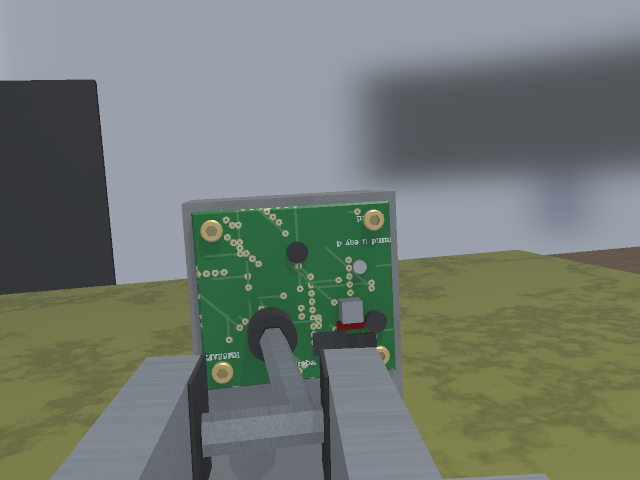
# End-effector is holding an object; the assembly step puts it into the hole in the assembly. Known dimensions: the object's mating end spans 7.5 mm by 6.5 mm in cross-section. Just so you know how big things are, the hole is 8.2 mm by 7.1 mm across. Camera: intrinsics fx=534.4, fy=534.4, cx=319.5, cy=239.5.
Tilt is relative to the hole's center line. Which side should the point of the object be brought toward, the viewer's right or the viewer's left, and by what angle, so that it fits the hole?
The viewer's right, 2°
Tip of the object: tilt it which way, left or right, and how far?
2° to the right
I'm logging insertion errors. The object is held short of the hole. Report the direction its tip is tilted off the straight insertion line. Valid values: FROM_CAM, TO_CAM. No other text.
TO_CAM
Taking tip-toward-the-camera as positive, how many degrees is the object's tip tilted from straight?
2 degrees
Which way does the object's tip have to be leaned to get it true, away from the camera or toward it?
Away
